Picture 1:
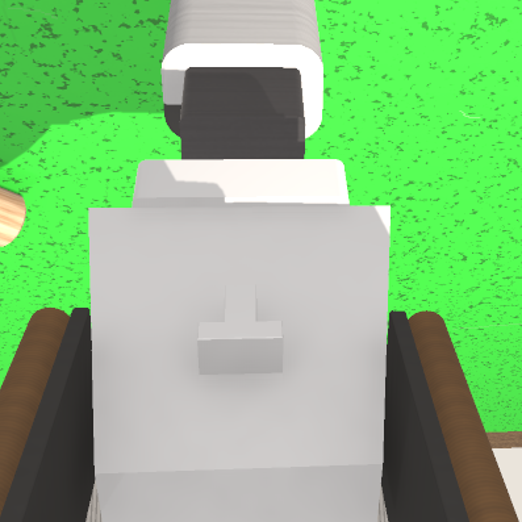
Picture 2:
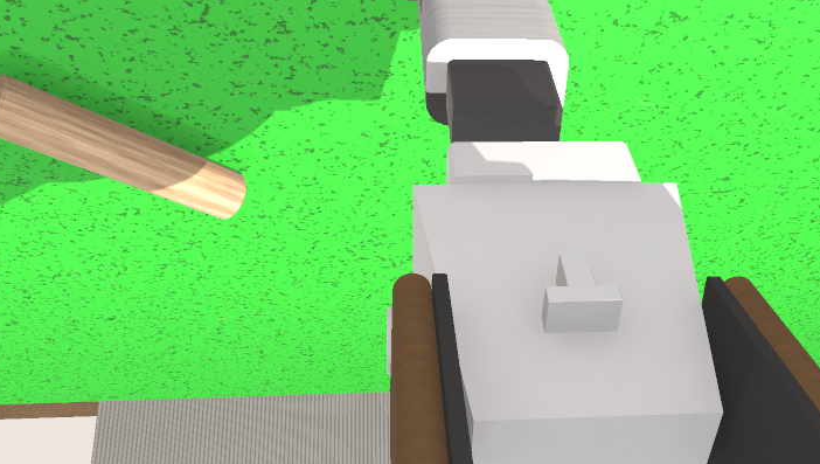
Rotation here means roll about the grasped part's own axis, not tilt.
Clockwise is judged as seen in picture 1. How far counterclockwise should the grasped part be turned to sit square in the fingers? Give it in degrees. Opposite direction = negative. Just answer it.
-2

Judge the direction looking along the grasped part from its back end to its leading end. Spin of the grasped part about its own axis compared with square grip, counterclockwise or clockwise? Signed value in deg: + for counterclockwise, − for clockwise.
2

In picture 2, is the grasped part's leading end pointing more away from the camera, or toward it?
away
